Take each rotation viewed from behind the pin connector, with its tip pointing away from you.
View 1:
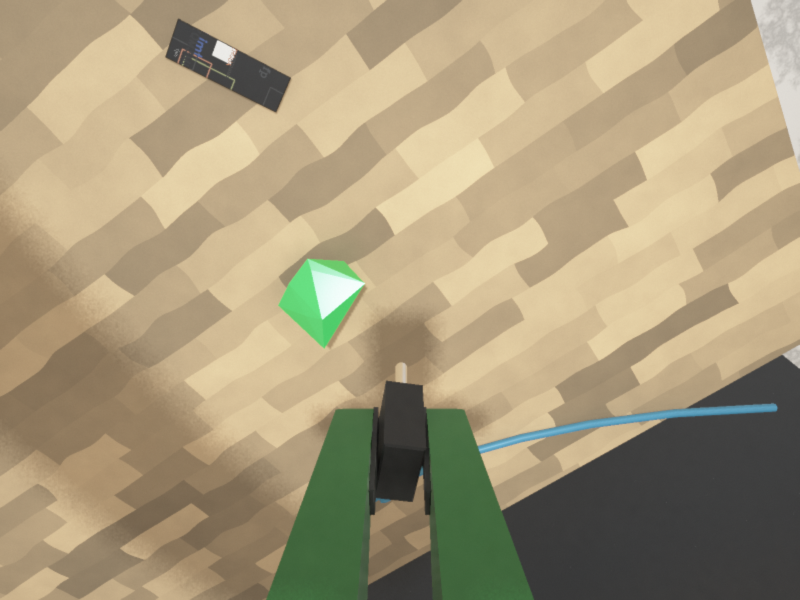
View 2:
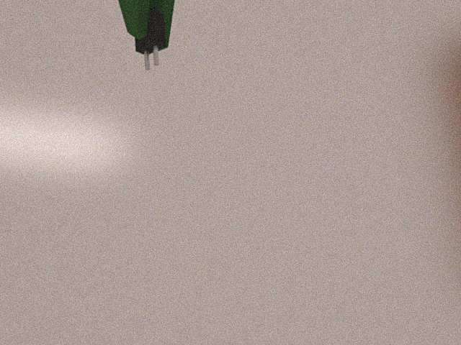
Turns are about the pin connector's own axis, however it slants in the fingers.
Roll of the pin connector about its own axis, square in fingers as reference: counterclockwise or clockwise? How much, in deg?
clockwise, 9 degrees
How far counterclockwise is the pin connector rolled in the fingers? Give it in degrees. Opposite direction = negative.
-9
